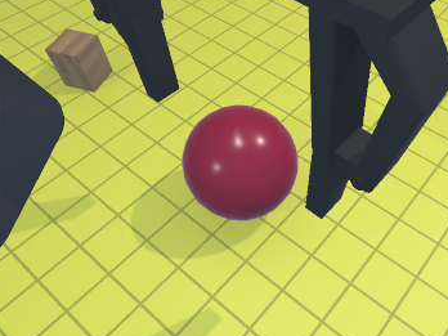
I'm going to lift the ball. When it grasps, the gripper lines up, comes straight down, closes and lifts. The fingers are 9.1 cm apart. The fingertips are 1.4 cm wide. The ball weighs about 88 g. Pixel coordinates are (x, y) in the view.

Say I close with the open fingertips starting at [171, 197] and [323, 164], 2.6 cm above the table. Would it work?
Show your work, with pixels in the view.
Way in: clear.
The fingers overlap it by 4.0 cm from their tips.
Width at the pads: 6.4 cm
Once gripped, the pads press on it head-on.
Weight: about 88 g
Center of mass: [241, 163], 0.8 cm horizontally from the middle of where it's gripped
The pads can hold that.
Answer: Yes.
